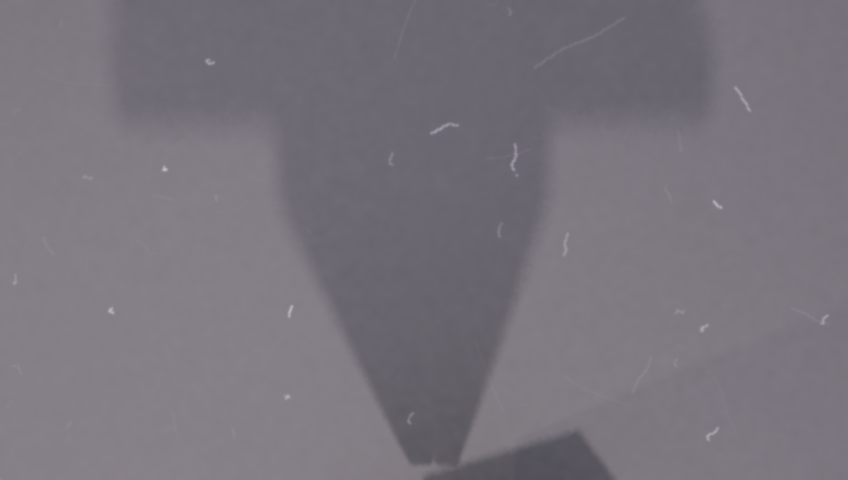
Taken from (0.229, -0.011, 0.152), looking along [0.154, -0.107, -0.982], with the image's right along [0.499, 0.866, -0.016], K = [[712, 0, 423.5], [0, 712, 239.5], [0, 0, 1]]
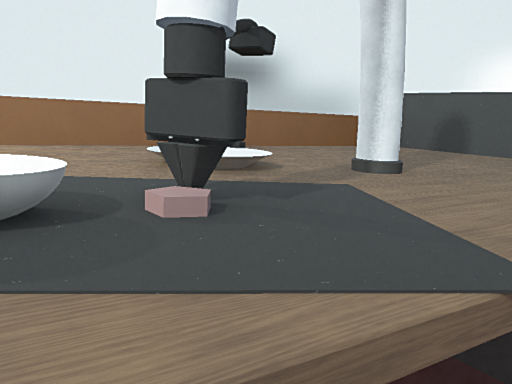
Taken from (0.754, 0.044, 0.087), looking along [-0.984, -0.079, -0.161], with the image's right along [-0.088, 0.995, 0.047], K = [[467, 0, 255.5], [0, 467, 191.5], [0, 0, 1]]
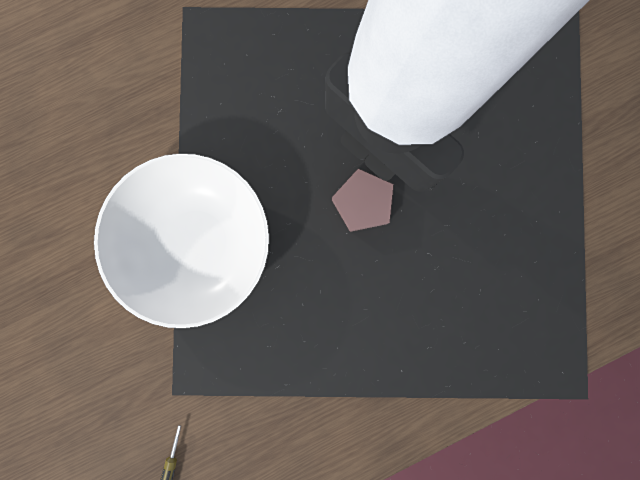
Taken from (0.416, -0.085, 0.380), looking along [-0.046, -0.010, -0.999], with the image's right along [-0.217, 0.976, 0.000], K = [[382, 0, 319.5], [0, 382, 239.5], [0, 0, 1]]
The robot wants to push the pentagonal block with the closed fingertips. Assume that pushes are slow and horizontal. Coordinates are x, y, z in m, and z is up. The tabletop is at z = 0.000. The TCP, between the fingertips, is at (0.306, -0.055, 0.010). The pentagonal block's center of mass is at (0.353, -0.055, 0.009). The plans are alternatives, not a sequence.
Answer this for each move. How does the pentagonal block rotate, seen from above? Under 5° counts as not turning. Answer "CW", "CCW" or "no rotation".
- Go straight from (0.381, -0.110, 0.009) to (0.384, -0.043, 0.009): CCW
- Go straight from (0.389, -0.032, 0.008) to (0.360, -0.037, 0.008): CCW
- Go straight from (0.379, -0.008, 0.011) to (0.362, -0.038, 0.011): no rotation
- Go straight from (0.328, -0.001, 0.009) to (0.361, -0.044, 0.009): CW
